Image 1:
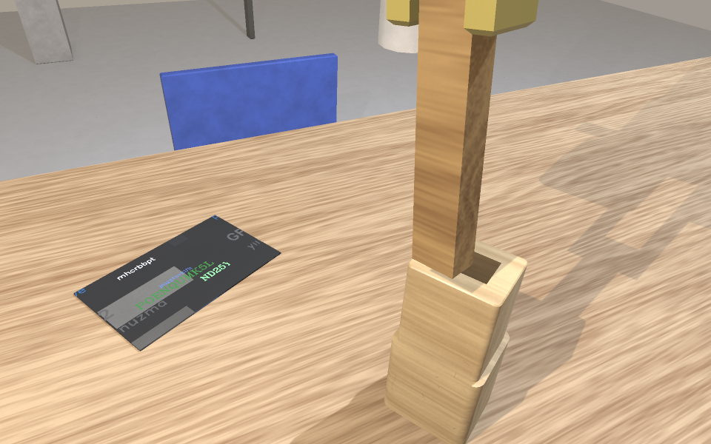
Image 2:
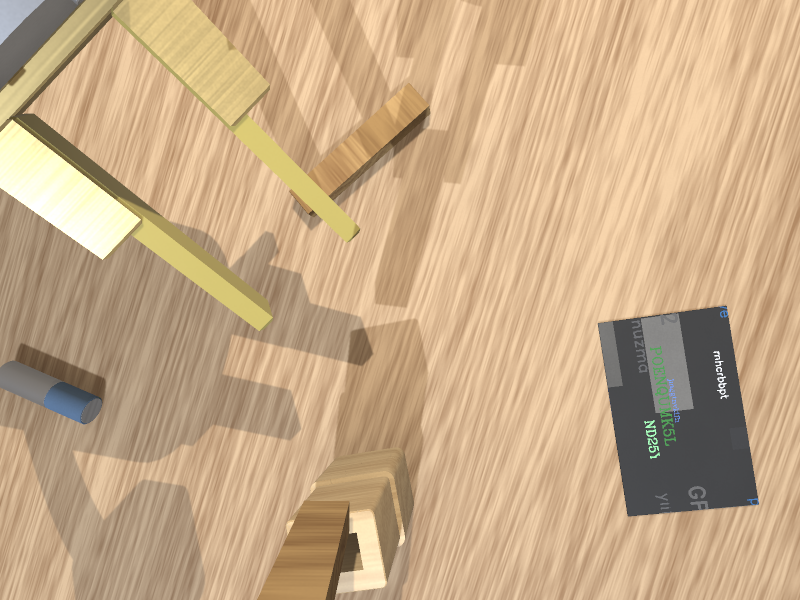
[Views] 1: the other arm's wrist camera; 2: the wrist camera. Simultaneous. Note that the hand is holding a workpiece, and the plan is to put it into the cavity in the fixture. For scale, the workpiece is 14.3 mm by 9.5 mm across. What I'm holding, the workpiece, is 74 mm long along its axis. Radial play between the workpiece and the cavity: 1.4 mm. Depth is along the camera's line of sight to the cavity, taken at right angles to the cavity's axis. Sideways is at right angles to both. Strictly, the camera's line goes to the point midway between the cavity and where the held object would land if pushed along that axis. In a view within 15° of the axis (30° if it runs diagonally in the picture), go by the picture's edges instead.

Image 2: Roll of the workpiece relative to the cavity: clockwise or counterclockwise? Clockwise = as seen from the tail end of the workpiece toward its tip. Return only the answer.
clockwise

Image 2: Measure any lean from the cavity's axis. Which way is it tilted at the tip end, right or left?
left

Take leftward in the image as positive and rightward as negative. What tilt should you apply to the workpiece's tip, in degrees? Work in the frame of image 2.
-7°

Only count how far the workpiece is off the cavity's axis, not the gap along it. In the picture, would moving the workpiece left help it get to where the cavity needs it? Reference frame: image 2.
No

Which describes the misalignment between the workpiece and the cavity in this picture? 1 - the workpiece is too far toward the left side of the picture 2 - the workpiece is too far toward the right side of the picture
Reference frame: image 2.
1

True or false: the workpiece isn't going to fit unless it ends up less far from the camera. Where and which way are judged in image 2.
False

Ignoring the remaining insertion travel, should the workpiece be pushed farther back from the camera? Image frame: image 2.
Yes.
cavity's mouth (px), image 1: (468, 262)
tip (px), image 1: (442, 262)
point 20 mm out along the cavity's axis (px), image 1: (480, 210)
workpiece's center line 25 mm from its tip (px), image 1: (447, 183)
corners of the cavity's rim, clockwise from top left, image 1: (452, 242), (501, 263), (486, 284), (435, 261)
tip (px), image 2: (326, 515)
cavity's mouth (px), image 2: (335, 554)
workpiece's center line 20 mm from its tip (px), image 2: (316, 545)
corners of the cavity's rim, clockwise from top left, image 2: (307, 539), (356, 532), (363, 569), (314, 576)
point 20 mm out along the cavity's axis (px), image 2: (318, 585)
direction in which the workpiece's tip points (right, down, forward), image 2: [0.00, -0.01, 1.00]
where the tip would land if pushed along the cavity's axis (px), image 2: (334, 504)
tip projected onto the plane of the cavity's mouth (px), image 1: (437, 287)
